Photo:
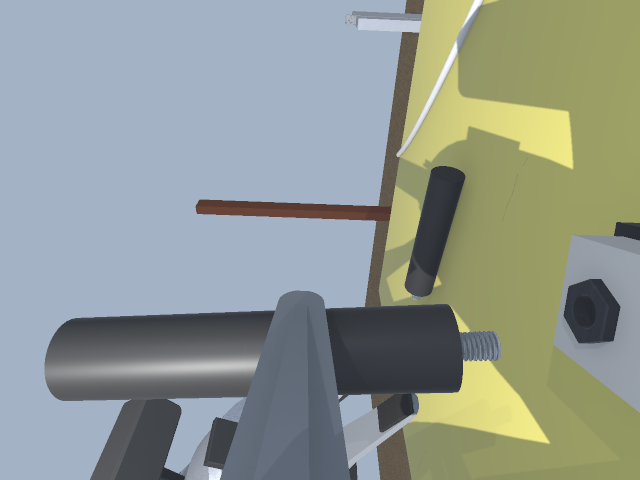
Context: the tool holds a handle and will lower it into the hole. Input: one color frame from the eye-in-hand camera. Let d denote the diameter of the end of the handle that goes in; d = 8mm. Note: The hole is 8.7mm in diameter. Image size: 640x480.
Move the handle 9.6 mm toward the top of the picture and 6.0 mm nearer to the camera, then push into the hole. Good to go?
No. Swing the handle's rear end 4° toward the top of the picture and 5° nearer to the camera, pivoting on its tip. Then make that move, and guide it straight in.
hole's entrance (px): (583, 311)
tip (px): (495, 345)
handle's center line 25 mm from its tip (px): (402, 348)
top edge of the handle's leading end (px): (494, 331)
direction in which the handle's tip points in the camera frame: [1.00, -0.05, -0.06]
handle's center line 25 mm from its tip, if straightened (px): (403, 342)
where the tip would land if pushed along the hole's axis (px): (571, 348)
